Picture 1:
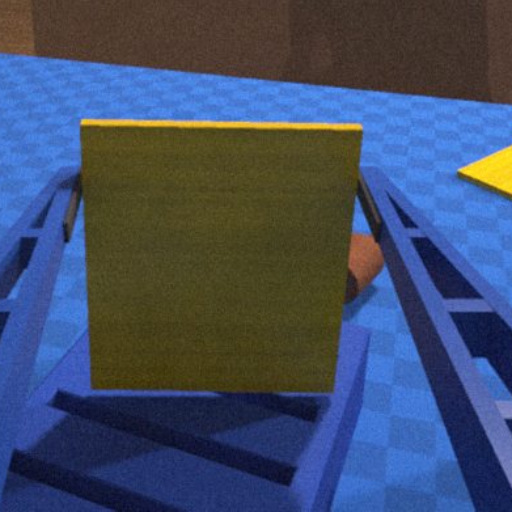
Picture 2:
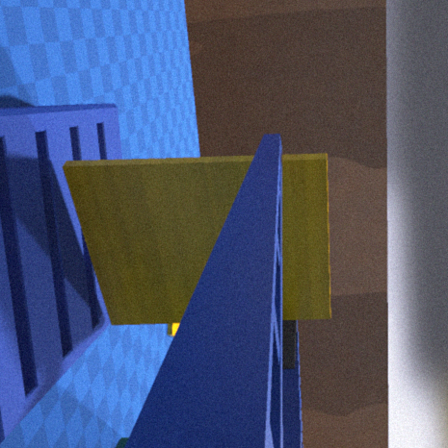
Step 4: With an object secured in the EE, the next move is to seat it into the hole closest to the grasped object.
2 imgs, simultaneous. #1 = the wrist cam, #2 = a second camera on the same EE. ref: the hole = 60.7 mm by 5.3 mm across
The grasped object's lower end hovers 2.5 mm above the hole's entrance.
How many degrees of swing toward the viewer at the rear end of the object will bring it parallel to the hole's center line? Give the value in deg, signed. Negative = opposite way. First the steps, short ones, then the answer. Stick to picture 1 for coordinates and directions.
If it were straight, the object would be seen about 48° from end-on
It's seen about 48° from end-on
Its rear end leans 48 - 48 = 0°
So: 0
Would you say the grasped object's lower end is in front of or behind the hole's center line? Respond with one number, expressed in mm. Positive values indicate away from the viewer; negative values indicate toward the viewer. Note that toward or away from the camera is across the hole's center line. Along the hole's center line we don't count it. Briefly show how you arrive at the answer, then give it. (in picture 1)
Picture 1: leading end at (212, 387), hole at (197, 378)
Picture 2: leading end at (90, 250), hole at (85, 228)
Let g be the gap along the axis, d the offset away from picture 1's camera, and s the offset to the right in picture 1
s ≈ 3.6 mm
In picture 1 it looks -2.1 mm out along the axis: 0.75 g + 0.66 d - 0.01 s = -2.1
In picture 2 it looks 6.3 mm across the axis (down is positive): -0.56 d + 0.83 s = 6.3
Solving: g = 2.5 mm, d = -5.9 mm
So: -5.9
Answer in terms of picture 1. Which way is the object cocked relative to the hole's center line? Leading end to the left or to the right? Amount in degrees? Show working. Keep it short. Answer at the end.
Leading end at (212, 387)
50 mm back along its center line: (218, 207)
If it were straight, that would be at (215, 207)
The difference has a component of 2.7 px to the right
At about 4.6 px/mm, that's 2.7 / 4.6 = 0.6 mm
Its rear end leans asin(0.6 / 50) = 1° that way, so its leading end points to the left
So: left, 1°
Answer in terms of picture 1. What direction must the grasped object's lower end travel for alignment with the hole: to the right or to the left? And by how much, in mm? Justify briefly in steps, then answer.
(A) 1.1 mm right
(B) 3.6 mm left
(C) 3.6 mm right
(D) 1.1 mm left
Leading end at (212, 387), hole at (197, 378)
Gap along the axis ≈ 2.5 mm
Pushed straight in, it lands at (212, 395)
Its miss has a component of 14.5 px to the right
Scale that way ≈ 4.04 px/mm
Offset = 14.5 / 4.04 = 3.6 mm
So: B
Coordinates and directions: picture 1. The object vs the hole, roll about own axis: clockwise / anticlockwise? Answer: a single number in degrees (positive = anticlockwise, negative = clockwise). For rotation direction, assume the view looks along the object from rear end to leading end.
23
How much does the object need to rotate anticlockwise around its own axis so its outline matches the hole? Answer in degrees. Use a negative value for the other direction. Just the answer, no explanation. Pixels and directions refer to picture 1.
-23
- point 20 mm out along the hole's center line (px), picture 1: (198, 313)
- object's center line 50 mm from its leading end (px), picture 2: (261, 245)
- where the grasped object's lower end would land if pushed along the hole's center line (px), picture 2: (81, 250)
